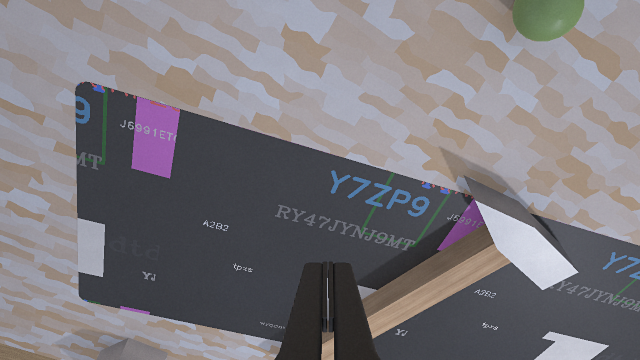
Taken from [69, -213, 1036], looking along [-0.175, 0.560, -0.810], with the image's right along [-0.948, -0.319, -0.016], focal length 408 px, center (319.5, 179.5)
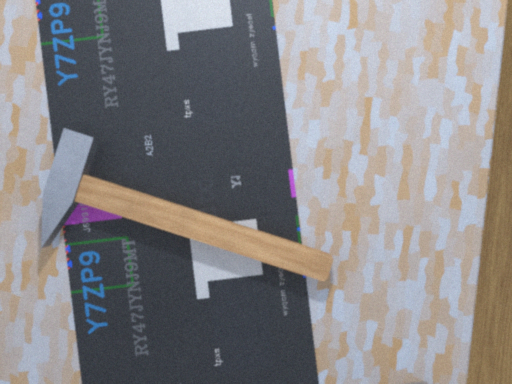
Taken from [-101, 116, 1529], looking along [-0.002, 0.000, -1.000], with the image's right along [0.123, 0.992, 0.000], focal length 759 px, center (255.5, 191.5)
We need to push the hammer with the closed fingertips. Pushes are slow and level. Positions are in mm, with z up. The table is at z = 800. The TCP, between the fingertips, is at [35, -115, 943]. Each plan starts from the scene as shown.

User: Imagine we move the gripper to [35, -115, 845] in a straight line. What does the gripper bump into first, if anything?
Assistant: Nothing

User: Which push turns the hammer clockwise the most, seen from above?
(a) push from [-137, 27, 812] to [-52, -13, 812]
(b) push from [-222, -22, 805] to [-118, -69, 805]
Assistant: (a)

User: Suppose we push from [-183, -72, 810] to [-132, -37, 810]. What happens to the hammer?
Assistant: It slides, and turns clockwise by about 20° (seen from above).

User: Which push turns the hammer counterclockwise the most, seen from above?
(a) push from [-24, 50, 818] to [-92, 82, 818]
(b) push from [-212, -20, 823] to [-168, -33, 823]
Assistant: (a)
